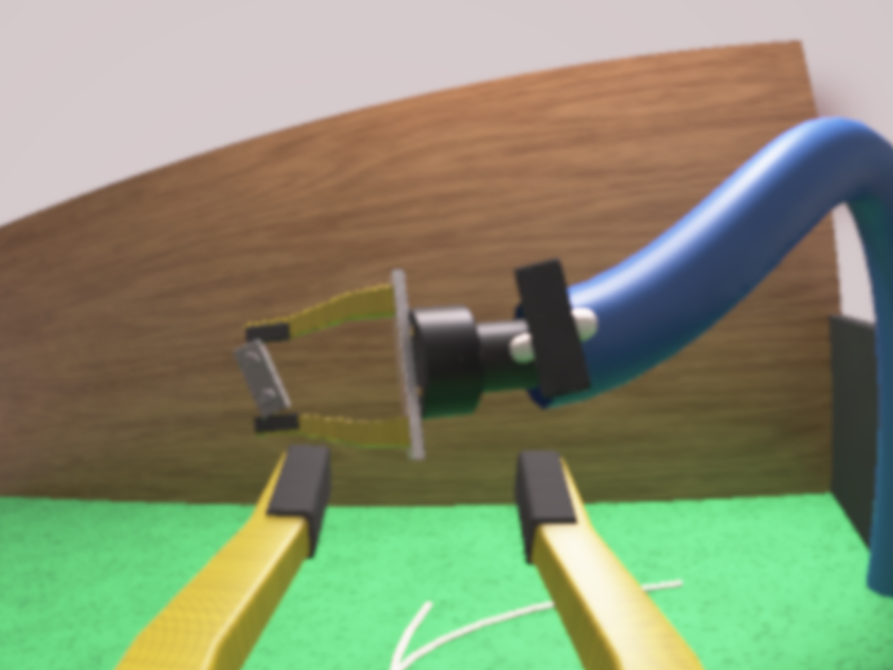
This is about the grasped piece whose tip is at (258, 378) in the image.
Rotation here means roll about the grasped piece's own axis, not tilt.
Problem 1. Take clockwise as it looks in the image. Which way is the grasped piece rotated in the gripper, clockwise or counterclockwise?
Counterclockwise
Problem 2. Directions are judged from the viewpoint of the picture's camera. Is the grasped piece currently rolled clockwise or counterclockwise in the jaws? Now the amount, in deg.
Counterclockwise, 19°
